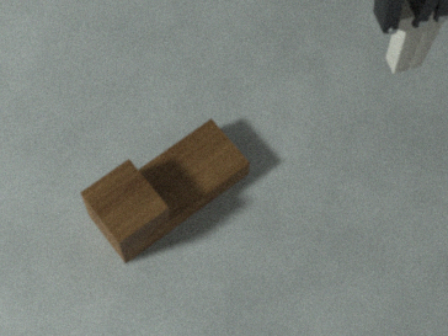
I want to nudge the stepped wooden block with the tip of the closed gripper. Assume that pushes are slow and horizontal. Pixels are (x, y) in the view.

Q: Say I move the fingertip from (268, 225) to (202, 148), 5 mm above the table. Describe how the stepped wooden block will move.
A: It slides, and turns counterclockwise by about 35° (seen from above).
